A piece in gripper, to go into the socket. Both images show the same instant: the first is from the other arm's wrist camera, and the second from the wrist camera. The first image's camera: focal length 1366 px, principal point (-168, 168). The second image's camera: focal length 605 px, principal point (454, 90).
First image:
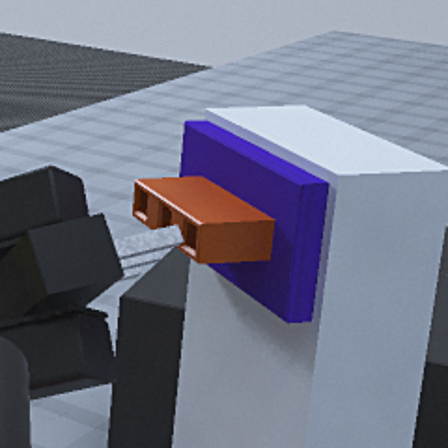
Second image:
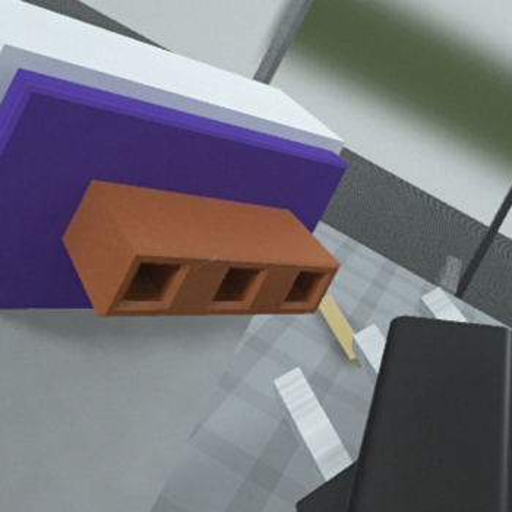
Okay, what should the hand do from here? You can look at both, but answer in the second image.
Swing the piece's back end 6° right and 7° towards the camera, pivoting on its leading end. Twist it 36° clockwise, as seen from its back end. Move the piece 8 mm left and 15 mm towards the camera. Then guide it straight in.
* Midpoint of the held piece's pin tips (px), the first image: (156, 252)
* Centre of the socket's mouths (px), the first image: (164, 219)
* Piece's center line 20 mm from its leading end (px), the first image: (67, 273)
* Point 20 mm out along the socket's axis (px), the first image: (79, 224)
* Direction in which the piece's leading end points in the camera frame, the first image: [0.96, -0.21, 0.21]
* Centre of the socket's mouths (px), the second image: (239, 288)
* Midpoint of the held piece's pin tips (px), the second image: (362, 336)
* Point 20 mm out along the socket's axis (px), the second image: (315, 392)
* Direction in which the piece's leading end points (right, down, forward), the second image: [-0.61, -0.54, 0.59]
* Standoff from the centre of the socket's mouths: 10 mm
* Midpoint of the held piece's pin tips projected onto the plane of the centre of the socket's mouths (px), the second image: (327, 296)
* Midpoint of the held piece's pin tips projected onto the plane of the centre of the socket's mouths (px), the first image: (199, 249)

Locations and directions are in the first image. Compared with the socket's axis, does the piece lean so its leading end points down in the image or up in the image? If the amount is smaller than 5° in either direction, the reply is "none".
Up

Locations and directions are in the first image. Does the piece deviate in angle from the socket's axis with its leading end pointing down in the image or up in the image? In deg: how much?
10° up
